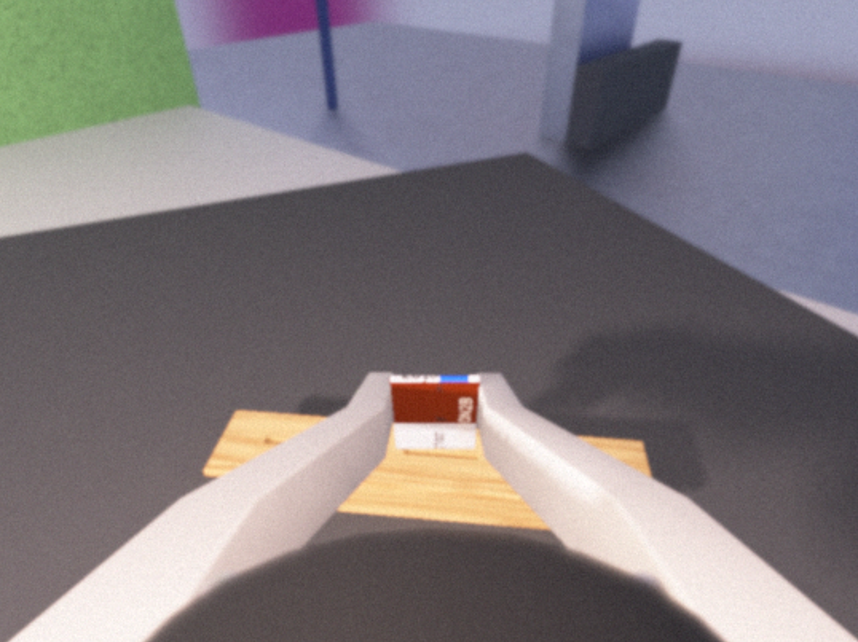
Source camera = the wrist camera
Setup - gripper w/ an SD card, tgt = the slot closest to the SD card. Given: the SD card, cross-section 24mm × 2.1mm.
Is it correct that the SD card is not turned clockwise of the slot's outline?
Yes

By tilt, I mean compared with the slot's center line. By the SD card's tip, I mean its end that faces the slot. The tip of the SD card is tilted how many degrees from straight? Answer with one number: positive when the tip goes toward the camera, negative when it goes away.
-9°

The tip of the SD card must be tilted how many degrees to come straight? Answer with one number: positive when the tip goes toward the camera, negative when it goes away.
+9°

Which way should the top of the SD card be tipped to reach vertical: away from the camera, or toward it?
away

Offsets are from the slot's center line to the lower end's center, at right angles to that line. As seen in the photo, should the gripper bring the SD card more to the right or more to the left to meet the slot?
It should bring it more to the right.

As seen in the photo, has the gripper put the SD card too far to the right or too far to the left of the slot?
It has put it too far to the left.

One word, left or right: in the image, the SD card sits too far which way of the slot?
left

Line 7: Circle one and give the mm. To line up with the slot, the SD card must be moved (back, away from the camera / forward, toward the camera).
Back, away from the camera, 8.8 mm
